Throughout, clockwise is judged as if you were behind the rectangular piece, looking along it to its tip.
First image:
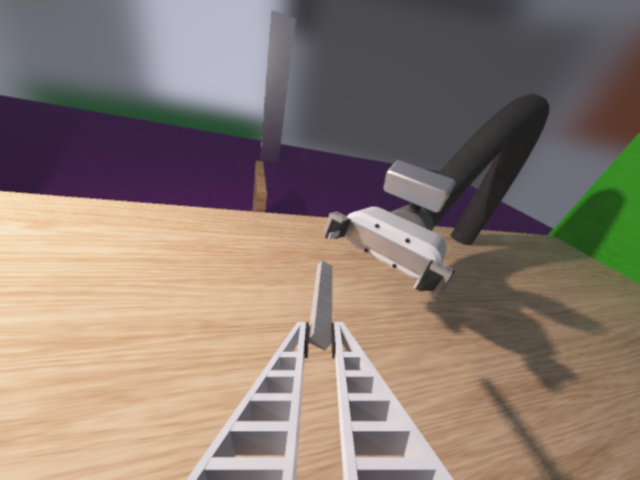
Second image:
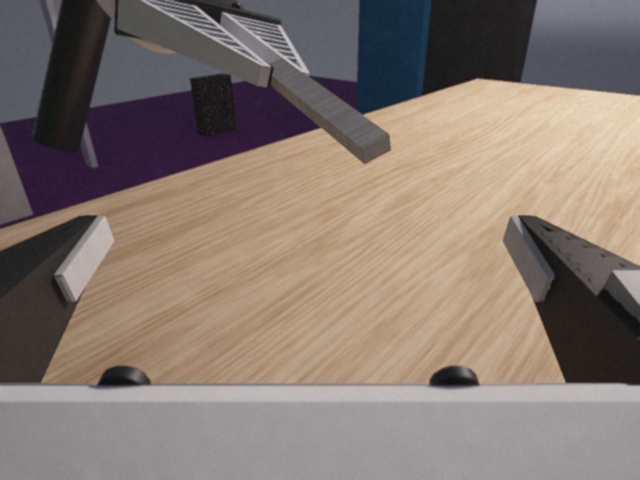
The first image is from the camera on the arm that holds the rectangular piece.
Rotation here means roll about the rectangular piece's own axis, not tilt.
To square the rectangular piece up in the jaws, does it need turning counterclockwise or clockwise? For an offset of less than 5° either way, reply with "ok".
Counterclockwise
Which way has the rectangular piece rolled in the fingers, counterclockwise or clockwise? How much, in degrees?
Clockwise, 31°
